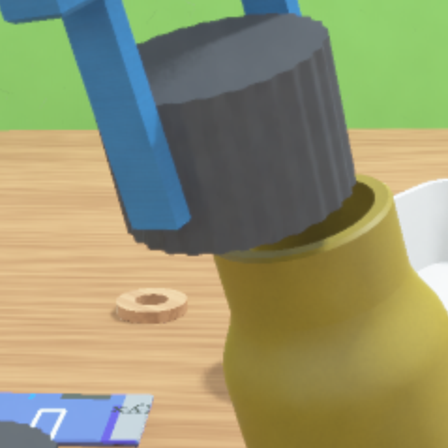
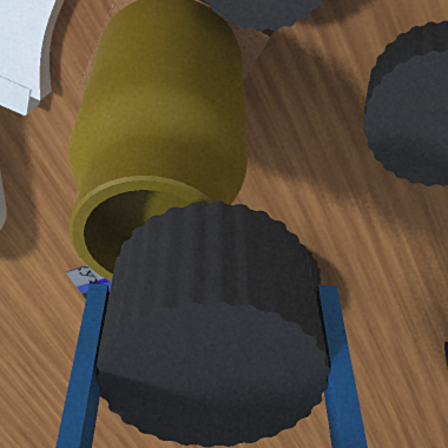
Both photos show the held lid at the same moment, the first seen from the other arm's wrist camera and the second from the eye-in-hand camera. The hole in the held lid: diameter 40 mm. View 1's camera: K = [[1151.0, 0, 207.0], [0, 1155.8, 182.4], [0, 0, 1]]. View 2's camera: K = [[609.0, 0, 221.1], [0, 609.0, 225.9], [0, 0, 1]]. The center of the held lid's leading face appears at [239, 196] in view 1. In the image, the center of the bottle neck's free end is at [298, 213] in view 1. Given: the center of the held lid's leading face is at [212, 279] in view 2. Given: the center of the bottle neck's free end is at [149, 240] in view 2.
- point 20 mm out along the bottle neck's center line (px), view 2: [142, 304]
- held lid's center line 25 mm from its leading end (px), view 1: [210, 75]

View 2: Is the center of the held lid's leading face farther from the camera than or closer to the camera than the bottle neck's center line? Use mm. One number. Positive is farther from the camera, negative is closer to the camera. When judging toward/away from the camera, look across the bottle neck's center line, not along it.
0

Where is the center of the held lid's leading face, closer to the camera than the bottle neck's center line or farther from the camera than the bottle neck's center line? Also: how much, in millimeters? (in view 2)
0 mm

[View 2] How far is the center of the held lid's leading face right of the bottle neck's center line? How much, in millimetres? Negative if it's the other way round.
+15

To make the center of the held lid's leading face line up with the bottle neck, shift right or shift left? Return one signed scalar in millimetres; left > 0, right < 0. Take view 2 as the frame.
+15
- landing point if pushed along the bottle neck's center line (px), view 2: [213, 244]
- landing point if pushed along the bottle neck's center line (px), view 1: [255, 249]

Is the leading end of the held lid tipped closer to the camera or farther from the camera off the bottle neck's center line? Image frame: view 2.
farther

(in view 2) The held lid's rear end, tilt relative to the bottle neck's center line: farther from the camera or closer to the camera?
closer
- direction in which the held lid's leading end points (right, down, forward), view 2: [-0.01, -0.63, 0.78]
